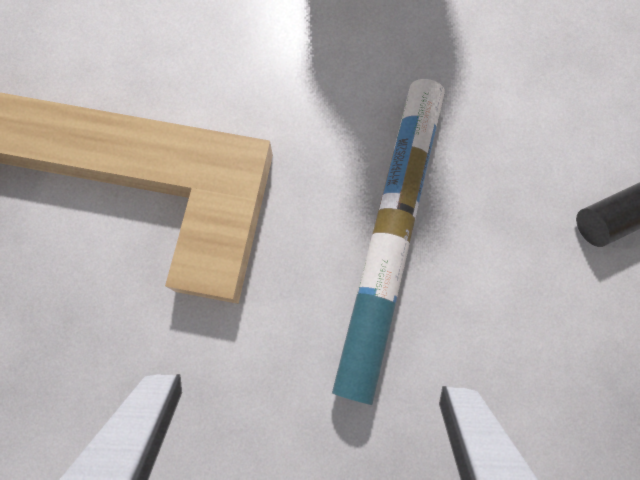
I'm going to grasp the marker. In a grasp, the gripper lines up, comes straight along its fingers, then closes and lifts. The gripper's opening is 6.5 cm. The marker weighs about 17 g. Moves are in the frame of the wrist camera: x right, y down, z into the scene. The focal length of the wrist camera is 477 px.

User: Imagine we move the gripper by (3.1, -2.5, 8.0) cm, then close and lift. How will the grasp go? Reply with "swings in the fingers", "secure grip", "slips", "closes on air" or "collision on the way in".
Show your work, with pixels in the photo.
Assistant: Open fingertips: (312, 267) and (467, 274)
Their height above the table: 0.6 cm
Way in: clear.
The fingers overlap it by 1.6 cm from their tips.
Width at the pads: 1.7 cm
Once gripped, the pads press on it about 10° from head-on.
Weight: about 17 g
Center of mass: (392, 231)
The pads can hold that.
Answer: secure grip

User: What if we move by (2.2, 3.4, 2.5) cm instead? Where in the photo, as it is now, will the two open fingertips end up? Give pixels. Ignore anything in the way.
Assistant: (277, 469) and (490, 479)
